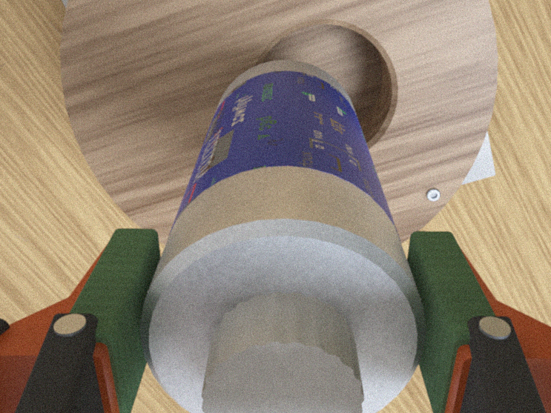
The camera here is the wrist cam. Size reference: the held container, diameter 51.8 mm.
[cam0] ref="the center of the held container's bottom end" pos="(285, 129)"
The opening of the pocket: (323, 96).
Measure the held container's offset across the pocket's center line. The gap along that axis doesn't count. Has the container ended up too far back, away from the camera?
Yes
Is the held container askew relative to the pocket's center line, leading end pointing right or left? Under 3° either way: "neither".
neither
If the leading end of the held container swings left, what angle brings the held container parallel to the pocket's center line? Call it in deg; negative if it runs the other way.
-2
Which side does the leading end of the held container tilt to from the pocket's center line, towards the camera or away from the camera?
towards
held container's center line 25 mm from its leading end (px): (285, 156)
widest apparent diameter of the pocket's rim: 139 px
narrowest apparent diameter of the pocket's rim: 135 px
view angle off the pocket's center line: 15°
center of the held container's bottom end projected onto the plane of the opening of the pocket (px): (286, 117)
